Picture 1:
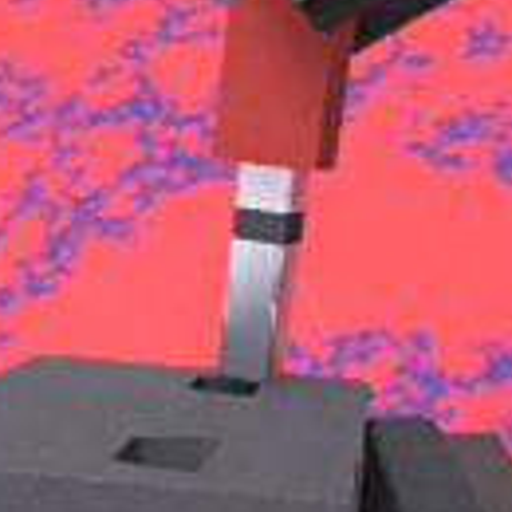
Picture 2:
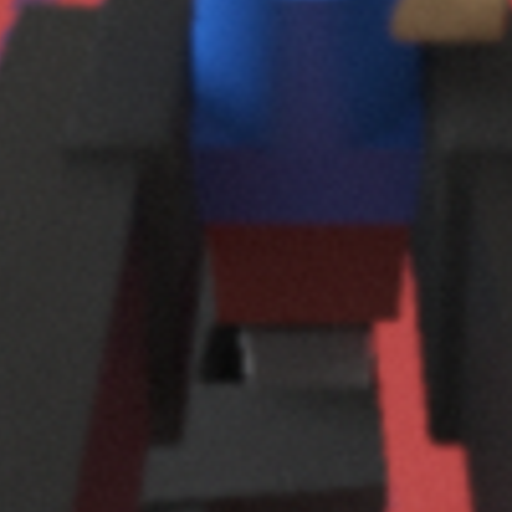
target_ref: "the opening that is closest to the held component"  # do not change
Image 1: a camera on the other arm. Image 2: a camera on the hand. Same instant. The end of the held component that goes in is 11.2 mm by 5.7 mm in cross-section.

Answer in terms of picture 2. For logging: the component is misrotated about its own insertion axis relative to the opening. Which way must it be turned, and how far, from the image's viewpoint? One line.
counterclockwise 4 degrees
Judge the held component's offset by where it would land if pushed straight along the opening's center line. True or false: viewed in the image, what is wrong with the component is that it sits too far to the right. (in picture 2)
True
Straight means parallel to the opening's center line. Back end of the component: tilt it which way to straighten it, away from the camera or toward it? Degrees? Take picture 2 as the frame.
Away from the camera, 3°
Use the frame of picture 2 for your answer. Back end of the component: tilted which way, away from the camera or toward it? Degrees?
Toward the camera, 3°
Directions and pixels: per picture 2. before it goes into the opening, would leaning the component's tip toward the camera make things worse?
no
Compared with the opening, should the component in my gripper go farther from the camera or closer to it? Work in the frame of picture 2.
It should go farther from the camera.
